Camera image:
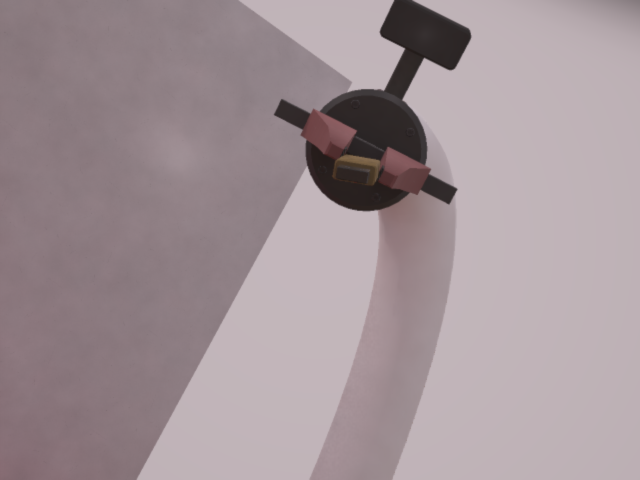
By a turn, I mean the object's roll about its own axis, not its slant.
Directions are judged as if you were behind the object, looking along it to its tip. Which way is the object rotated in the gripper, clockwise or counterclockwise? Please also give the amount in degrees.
clockwise, 17 deg
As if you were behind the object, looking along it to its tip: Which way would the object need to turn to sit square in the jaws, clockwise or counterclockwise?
counterclockwise
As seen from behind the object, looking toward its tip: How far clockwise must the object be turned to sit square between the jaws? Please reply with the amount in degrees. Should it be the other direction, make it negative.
-17
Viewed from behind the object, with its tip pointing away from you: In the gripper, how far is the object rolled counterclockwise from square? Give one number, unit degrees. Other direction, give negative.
-17
